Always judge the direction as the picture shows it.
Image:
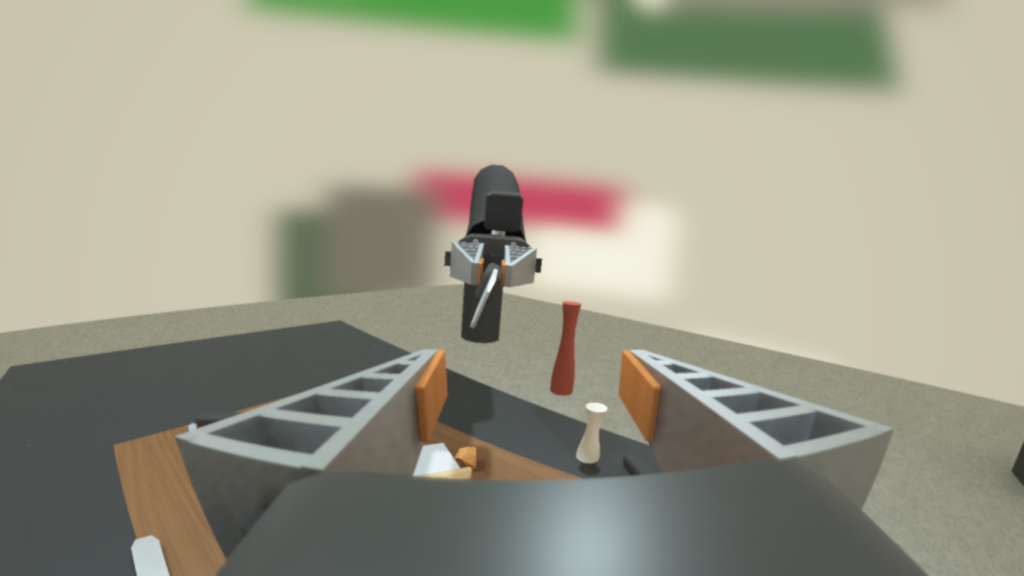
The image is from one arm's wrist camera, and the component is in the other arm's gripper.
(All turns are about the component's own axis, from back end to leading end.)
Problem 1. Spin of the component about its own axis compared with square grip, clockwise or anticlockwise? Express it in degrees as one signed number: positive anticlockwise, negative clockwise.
-20

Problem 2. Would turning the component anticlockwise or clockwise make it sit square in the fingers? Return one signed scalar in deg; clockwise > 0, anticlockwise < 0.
-20
